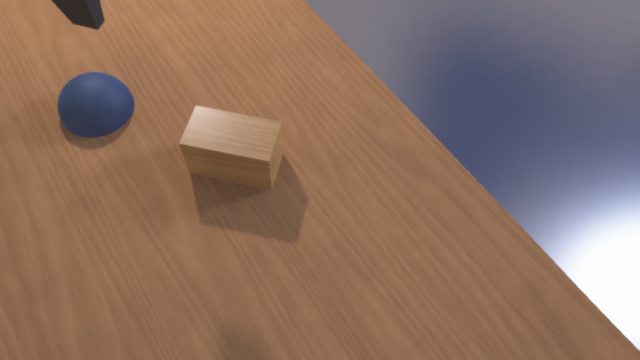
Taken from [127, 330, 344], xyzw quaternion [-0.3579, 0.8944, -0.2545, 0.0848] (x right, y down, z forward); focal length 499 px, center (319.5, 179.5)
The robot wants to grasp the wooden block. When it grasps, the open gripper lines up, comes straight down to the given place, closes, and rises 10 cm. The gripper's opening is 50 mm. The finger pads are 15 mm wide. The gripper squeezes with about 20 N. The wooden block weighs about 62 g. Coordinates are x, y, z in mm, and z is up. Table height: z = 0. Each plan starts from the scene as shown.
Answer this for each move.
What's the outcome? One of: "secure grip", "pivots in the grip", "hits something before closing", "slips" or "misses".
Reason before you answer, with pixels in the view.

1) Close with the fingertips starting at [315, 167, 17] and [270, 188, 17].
Open fingertips: [275, 126] and [297, 175]
Their height above the table: 17 mm
Way in: clear.
The fingers overlap it by 24 mm from their tips.
They meet a corner or a slope.
That's too steep for friction to hold.
Answer: slips

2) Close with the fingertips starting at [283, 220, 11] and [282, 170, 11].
Open fingertips: [256, 195] and [302, 156]
Their height above the table: 11 mm
Way in: clear.
The fingers overlap it by 30 mm from their tips.
They meet a corner or a slope.
That's too steep for friction to hold.
Answer: slips

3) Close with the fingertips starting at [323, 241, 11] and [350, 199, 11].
Open fingertips: [200, 180] and [218, 129]
Their height above the table: 11 mm
Way in: clear.
The fingers overlap it by 30 mm from their tips.
Width at the pads: 36 mm
Once gripped, the pads press on it head-on.
Weight: about 62 g
Center of mass: [234, 148], 21 mm horizontally from the middle of where it's gripped
The pads can hold that.
Answer: secure grip
